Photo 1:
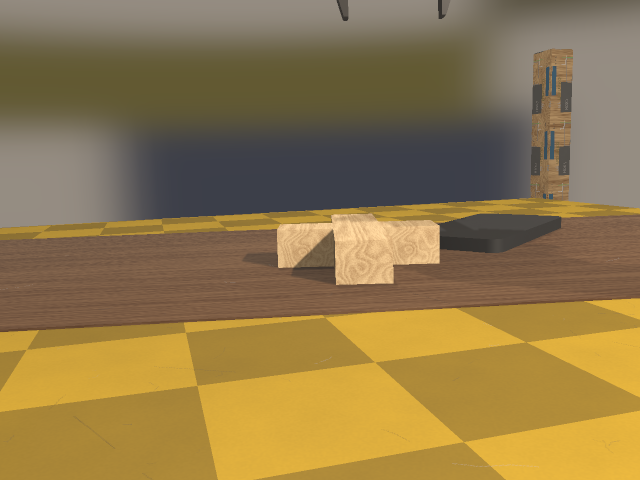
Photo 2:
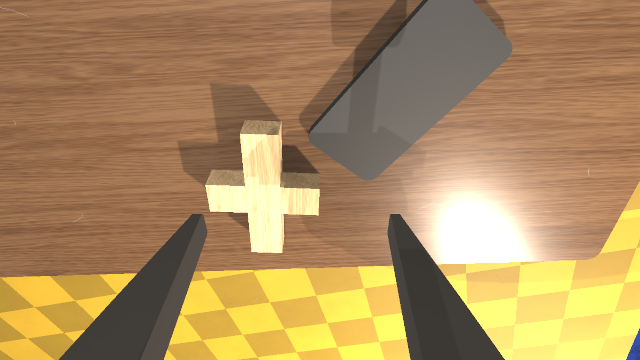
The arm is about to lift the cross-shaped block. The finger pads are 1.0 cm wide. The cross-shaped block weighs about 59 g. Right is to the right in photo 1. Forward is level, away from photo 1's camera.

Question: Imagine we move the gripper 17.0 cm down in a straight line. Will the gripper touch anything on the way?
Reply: Yes.
